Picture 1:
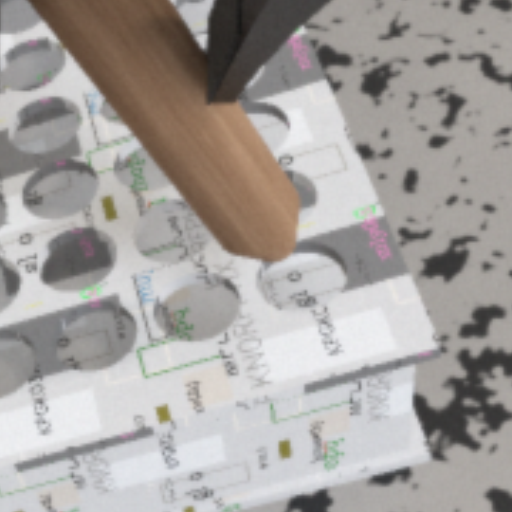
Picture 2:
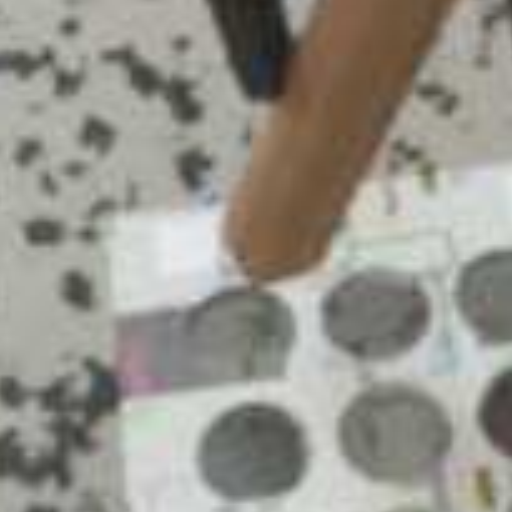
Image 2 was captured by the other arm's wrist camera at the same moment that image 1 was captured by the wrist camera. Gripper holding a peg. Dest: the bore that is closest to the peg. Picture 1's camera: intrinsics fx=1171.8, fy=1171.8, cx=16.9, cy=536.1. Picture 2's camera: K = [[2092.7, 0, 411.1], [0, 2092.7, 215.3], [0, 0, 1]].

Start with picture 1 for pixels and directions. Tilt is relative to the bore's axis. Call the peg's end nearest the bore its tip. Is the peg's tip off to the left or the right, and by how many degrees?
The right, 20°
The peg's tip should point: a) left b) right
a
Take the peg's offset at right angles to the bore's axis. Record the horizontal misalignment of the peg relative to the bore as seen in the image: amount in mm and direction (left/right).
3.4 mm left
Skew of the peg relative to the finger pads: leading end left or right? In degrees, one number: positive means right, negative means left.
35
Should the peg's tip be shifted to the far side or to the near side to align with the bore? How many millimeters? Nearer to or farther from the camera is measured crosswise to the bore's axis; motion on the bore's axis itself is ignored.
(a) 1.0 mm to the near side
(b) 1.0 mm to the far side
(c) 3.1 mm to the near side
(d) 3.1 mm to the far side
d
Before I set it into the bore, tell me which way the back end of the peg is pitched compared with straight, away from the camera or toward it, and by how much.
Toward the camera by 2°
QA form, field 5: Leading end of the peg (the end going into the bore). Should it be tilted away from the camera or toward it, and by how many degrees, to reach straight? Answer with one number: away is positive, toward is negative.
-2°
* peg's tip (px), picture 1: (279, 247)
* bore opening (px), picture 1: (301, 276)
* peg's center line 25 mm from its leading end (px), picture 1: (214, 157)
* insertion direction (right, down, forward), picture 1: [0.25, 0.46, 0.85]
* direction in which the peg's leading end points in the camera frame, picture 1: [0.57, 0.38, 0.73]
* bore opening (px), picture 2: (240, 333)
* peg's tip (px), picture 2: (258, 268)
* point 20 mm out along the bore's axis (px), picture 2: (224, 254)
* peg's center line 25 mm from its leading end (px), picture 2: (307, 163)
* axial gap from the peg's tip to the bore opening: 12.0 mm
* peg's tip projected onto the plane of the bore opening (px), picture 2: (266, 315)
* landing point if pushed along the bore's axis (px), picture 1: (283, 292)
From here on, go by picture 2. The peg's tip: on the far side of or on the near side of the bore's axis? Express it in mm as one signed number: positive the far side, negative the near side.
2.1
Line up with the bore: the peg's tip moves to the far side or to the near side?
near side
